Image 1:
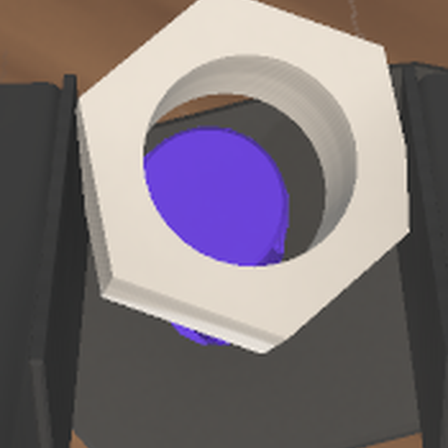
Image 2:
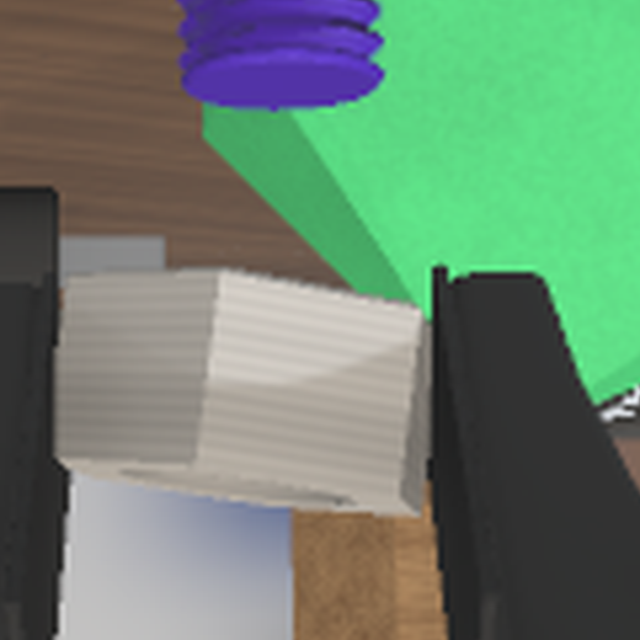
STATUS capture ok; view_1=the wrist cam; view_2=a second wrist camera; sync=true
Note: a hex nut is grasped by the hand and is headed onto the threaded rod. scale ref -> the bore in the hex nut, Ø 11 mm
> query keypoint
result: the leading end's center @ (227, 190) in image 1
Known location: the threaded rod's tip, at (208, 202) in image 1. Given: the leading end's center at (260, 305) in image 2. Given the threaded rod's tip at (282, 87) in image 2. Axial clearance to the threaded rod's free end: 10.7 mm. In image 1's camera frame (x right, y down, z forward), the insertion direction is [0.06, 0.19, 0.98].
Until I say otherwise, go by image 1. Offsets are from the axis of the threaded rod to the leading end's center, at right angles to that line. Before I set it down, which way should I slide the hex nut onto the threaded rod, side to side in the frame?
Left
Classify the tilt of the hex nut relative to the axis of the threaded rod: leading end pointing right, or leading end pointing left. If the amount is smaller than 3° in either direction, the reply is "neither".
left
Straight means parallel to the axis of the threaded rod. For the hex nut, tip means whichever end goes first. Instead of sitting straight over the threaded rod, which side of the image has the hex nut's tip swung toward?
Left
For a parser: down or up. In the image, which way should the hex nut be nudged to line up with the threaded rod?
up
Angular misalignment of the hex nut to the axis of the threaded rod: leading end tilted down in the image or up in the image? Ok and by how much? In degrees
0°
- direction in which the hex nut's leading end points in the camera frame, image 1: [-0.08, 0.19, 0.98]
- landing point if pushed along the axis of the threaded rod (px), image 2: (255, 80)
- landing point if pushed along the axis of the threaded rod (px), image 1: (229, 223)
